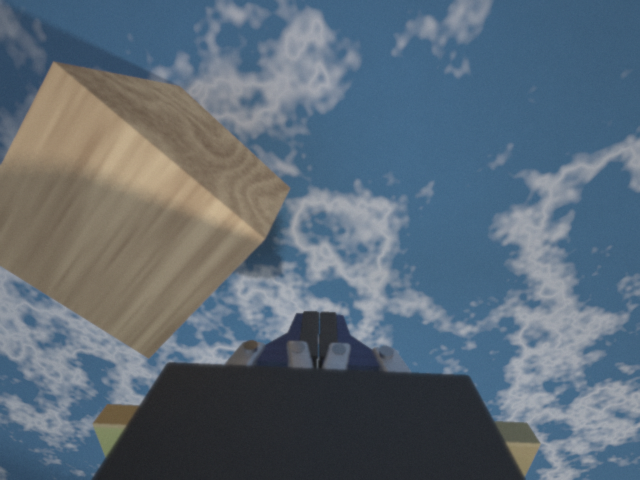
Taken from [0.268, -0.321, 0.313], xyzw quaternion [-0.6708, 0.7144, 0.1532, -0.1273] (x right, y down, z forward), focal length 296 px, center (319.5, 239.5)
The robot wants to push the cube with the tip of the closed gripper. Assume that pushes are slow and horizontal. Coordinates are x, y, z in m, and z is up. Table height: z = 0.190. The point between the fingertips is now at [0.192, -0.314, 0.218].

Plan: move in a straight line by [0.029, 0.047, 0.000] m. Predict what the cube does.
It slides, and turns clockwise by about 40° (seen from above).

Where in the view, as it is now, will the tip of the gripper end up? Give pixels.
[185, 264]

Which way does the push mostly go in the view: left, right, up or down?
left

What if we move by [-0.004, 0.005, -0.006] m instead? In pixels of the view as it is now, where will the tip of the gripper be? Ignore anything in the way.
[307, 322]

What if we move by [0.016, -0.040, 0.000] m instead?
[424, 284]

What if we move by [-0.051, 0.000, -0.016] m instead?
[326, 385]

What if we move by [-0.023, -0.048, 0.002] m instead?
[440, 368]
